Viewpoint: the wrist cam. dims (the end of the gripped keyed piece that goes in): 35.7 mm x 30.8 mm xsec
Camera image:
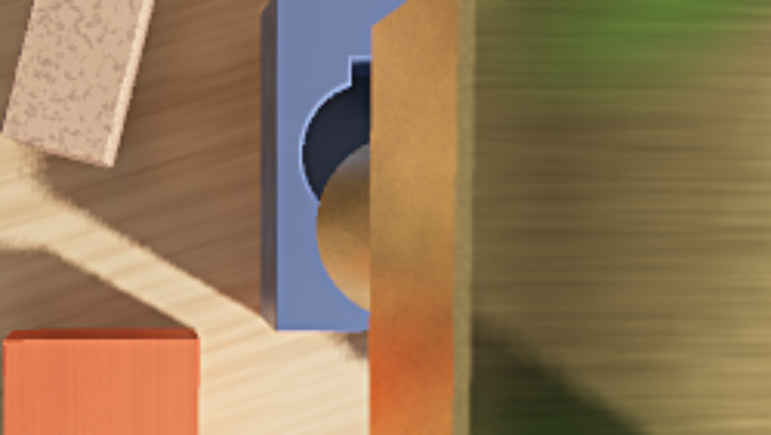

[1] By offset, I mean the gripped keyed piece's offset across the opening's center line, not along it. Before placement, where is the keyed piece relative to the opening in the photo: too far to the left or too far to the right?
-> It's too far to the left.

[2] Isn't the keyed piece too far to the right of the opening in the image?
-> No

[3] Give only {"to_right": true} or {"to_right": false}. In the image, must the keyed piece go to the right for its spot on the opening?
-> {"to_right": true}

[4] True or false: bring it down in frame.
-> False

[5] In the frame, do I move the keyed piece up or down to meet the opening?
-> up
